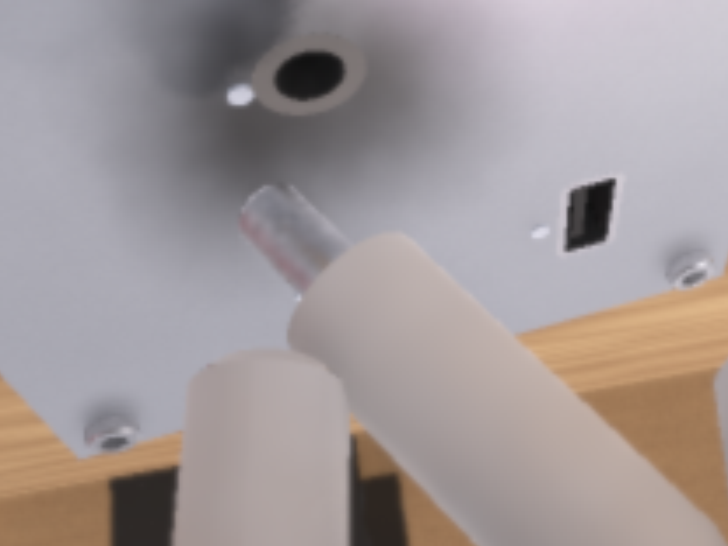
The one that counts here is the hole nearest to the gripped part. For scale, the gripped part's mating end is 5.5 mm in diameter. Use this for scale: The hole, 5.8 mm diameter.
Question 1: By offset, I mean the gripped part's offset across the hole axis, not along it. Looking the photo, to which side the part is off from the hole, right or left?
Left
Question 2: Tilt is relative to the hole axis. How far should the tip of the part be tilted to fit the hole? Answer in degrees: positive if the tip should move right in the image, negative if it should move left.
+26°
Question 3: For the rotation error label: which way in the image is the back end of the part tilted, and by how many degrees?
Right, 26°
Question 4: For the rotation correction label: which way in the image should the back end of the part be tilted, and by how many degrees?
Left, 26°
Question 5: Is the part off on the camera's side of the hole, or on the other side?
the other side
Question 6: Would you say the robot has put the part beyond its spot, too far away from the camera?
Yes
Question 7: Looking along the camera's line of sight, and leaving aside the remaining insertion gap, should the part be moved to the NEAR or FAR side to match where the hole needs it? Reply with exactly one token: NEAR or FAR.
NEAR
